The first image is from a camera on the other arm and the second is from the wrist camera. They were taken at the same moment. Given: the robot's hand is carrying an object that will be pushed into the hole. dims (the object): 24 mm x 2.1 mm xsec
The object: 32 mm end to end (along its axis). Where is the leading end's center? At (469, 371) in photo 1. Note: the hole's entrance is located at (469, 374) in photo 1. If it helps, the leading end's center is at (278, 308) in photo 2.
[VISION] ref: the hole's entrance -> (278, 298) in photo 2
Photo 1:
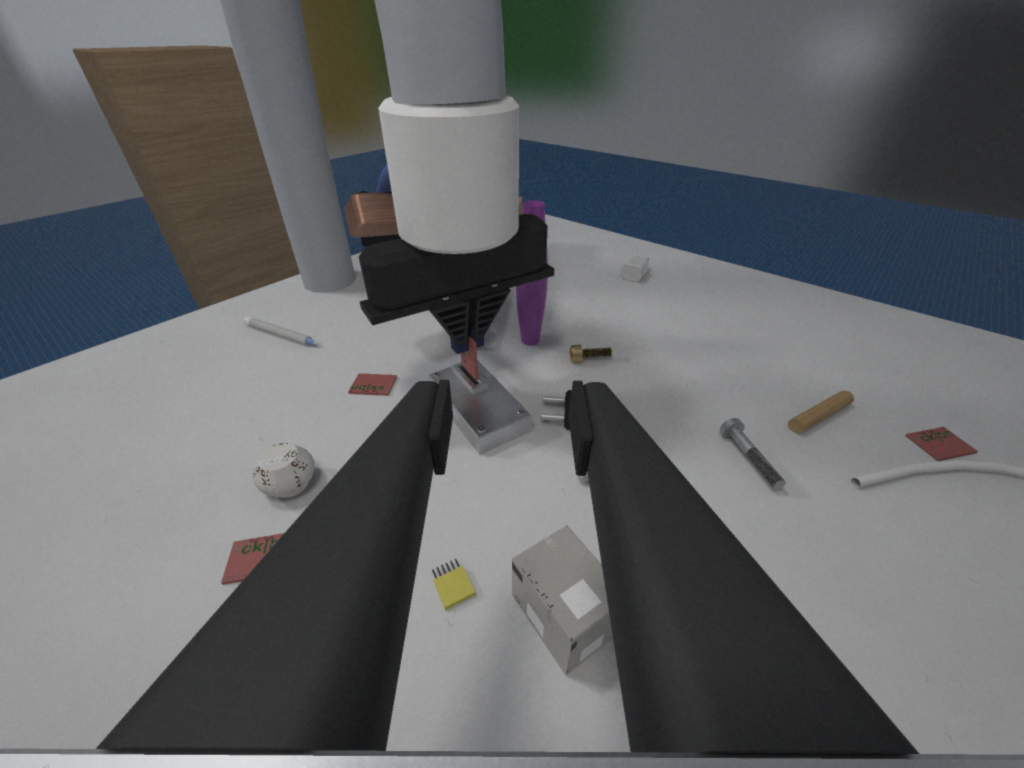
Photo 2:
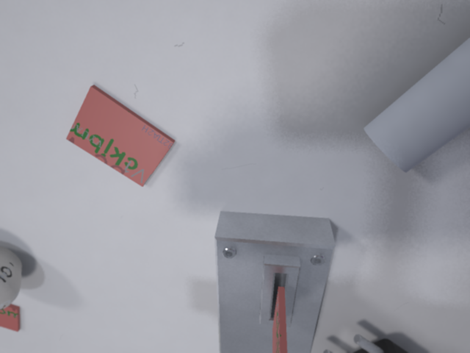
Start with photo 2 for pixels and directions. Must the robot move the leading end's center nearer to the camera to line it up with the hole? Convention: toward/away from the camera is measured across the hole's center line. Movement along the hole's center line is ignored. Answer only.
Yes
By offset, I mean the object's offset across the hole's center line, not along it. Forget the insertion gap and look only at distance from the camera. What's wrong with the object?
Too far from the camera.
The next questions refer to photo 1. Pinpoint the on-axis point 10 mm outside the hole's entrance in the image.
(468, 363)
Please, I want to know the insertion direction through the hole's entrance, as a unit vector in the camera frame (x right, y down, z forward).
[0.00, 0.78, 0.62]
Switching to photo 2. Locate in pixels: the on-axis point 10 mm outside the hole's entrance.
(278, 323)
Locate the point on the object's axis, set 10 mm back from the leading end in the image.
(278, 334)
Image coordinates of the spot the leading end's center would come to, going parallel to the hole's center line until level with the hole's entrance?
(278, 300)
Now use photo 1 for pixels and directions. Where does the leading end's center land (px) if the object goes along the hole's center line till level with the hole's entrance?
(470, 375)
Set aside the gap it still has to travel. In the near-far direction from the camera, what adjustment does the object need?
Move it farther from the camera.
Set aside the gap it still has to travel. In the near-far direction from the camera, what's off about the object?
It's too near the camera.
